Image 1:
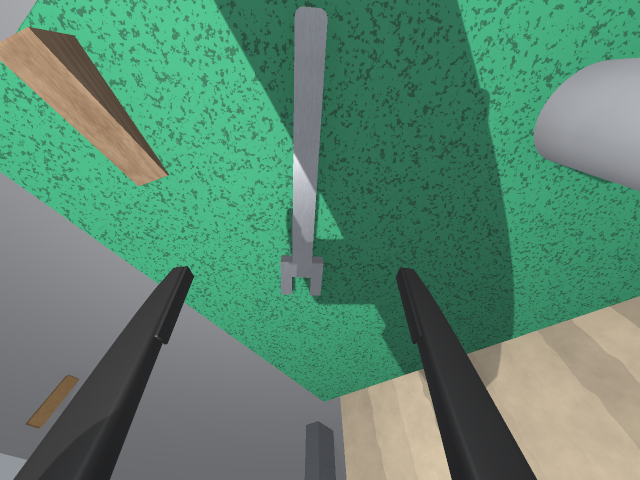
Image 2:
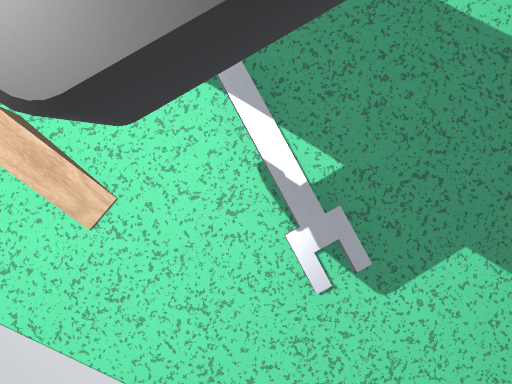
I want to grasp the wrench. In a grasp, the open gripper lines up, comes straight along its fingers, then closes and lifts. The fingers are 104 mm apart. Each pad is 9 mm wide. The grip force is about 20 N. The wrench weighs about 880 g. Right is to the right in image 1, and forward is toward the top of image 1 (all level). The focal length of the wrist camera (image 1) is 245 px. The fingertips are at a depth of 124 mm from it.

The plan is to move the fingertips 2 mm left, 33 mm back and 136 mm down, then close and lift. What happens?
The fingers miss it, and close on air.
